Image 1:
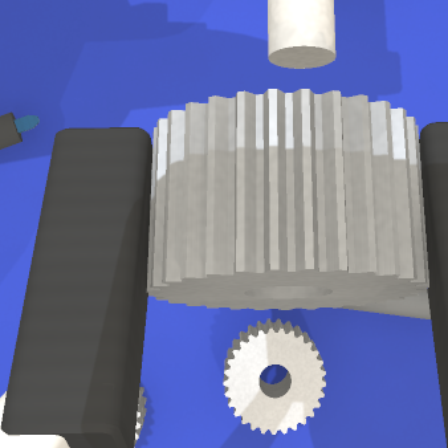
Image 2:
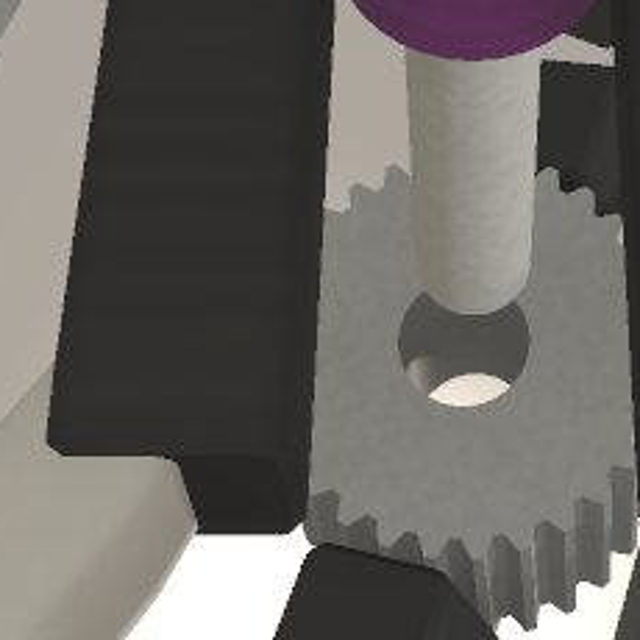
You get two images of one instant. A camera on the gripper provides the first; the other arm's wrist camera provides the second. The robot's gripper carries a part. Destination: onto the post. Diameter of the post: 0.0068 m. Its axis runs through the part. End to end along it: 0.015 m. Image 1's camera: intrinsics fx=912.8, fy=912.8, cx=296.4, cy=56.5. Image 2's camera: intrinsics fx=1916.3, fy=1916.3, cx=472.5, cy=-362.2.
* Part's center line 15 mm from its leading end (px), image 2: (474, 432)
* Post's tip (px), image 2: (473, 258)
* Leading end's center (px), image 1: (286, 134)
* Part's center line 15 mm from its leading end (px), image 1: (288, 290)
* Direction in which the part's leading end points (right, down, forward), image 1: [-0.02, -0.92, 0.38]
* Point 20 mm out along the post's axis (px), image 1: (306, 258)
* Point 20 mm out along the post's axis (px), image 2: (473, 387)

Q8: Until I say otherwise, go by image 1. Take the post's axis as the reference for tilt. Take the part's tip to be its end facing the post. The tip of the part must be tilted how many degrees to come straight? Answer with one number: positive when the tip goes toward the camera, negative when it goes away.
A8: +3°

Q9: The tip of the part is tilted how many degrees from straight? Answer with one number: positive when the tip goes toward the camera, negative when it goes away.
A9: -3°
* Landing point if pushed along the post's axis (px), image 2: (463, 286)
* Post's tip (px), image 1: (302, 57)
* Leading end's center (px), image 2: (463, 340)
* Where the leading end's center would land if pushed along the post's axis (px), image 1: (284, 57)
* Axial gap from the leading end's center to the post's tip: 8 mm
